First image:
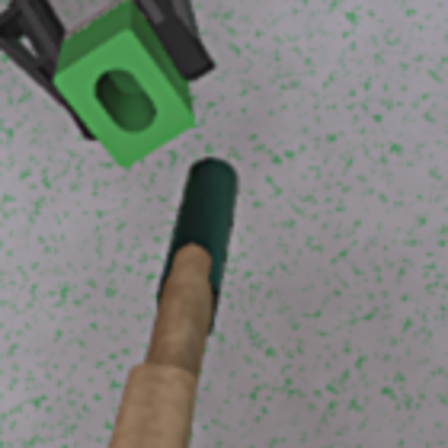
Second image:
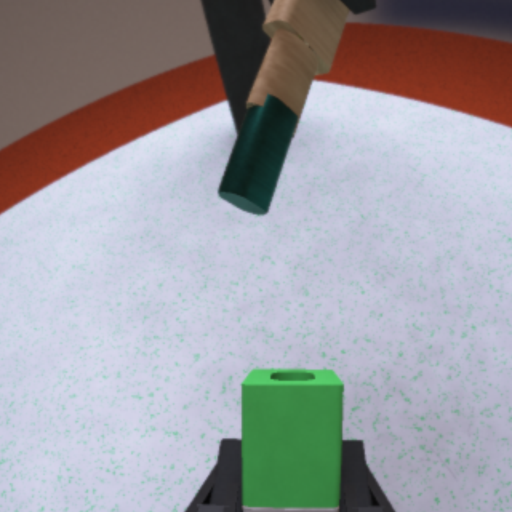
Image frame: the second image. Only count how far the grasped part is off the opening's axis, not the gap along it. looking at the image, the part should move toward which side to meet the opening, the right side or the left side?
the right side
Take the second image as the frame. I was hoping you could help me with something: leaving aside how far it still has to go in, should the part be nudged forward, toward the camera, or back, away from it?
forward
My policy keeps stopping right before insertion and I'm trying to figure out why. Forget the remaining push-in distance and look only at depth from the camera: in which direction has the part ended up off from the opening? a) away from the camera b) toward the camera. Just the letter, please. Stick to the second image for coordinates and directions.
a
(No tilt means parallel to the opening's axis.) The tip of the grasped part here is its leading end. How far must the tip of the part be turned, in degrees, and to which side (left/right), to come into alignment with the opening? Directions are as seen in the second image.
17 degrees, right
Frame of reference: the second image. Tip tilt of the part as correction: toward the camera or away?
As correction, the tip should be tilted 3° away from the camera.
